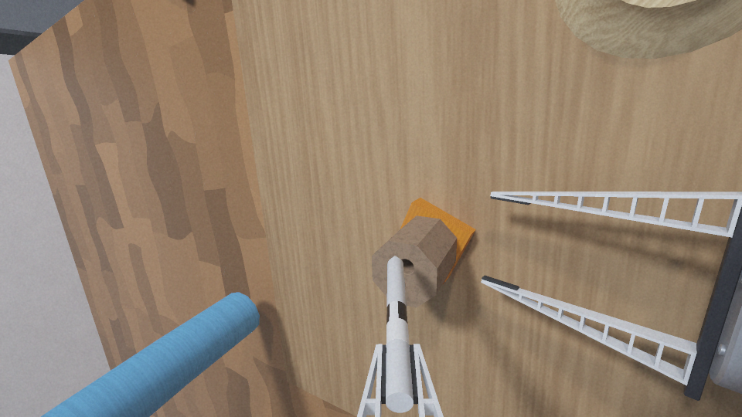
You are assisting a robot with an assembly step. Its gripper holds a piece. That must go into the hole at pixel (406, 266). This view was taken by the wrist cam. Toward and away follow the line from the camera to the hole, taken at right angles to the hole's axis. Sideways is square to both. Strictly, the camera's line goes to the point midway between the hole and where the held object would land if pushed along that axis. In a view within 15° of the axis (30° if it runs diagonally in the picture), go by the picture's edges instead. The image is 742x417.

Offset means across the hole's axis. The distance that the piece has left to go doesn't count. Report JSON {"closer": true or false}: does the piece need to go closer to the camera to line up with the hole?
{"closer": false}

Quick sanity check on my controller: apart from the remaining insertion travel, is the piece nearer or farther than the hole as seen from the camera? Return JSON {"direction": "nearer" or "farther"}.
{"direction": "nearer"}

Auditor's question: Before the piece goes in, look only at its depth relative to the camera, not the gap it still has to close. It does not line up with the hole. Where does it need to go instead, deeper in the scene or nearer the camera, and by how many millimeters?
Deeper in the scene, 13.1 mm

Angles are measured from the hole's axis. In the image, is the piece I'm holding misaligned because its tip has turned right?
No

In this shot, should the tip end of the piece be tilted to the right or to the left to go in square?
It should be tilted to the right.

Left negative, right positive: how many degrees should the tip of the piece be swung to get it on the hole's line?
20.5°
